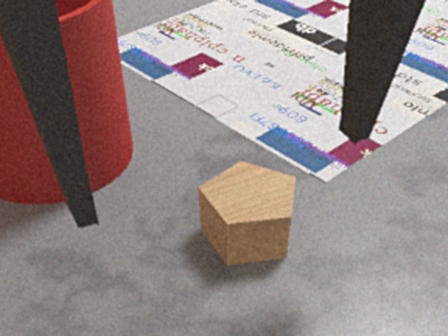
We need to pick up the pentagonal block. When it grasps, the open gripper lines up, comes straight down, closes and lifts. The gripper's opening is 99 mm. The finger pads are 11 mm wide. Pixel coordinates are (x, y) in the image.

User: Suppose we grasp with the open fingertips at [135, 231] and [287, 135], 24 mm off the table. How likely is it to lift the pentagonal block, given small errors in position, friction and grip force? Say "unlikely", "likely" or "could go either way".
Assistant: could go either way
